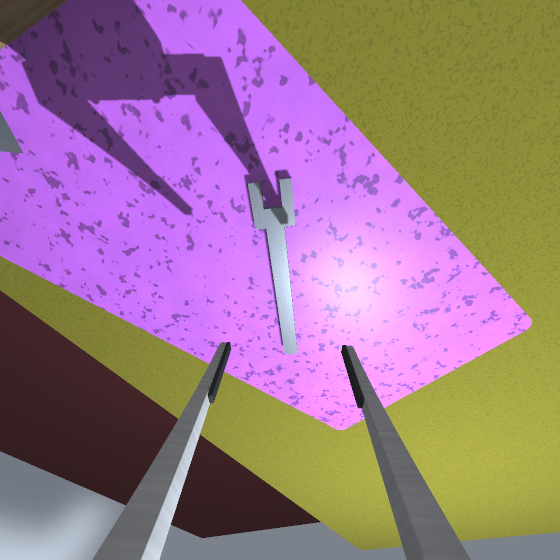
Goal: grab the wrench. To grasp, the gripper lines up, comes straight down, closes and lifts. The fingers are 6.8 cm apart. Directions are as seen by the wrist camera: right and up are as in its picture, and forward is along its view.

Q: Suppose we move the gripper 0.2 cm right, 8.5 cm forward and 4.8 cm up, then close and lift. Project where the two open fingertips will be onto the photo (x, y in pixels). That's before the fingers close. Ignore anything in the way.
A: (252, 272) and (318, 273)

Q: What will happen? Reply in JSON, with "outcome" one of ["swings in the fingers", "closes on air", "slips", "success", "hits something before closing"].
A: {"outcome": "success"}

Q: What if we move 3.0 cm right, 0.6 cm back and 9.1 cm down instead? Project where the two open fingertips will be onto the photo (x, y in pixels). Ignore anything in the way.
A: (279, 502) and (397, 508)

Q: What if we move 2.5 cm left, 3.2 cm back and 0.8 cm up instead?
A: (160, 349) and (307, 353)
